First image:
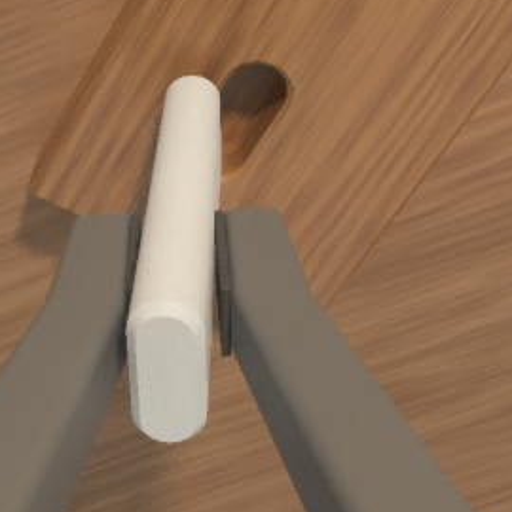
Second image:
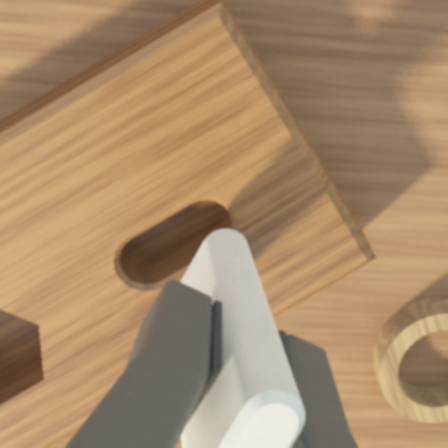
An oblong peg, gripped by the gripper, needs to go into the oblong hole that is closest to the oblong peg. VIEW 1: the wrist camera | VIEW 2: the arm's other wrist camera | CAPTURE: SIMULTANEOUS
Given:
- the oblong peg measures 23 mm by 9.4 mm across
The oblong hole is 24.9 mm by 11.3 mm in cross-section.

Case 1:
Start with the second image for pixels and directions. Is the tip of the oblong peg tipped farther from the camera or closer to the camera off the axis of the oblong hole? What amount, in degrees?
1 degree farther
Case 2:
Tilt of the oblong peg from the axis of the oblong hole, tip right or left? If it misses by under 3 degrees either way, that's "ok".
left
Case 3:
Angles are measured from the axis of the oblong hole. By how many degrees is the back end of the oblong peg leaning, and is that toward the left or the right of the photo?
4°, toward the right.
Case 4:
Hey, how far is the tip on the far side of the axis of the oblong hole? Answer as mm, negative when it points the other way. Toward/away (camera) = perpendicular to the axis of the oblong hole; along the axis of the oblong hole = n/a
5.2
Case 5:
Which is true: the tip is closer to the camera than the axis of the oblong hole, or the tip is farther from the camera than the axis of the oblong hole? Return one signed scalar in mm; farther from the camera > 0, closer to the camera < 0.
5.2
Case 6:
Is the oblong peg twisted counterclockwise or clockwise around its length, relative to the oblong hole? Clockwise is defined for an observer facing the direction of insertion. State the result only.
counterclockwise
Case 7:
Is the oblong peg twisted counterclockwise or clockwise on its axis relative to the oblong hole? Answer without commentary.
counterclockwise
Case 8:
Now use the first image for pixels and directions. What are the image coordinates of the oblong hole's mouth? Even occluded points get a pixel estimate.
(237,123)
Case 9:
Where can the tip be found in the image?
(193,129)
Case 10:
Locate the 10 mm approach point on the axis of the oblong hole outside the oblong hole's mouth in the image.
(239,153)
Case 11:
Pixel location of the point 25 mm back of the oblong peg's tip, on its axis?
(183,222)
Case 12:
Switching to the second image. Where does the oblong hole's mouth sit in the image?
(176,244)
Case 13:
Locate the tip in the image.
(207,276)
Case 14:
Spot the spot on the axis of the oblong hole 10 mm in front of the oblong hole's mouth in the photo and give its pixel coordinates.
(176,269)
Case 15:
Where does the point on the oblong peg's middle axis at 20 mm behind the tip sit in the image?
(218,330)
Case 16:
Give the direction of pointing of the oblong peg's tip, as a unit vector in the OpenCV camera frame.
[-0.19, -0.27, 0.95]
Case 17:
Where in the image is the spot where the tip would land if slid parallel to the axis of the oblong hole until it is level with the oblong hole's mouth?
(206,266)
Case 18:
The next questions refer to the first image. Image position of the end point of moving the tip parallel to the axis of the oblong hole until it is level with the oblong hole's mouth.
(194,117)
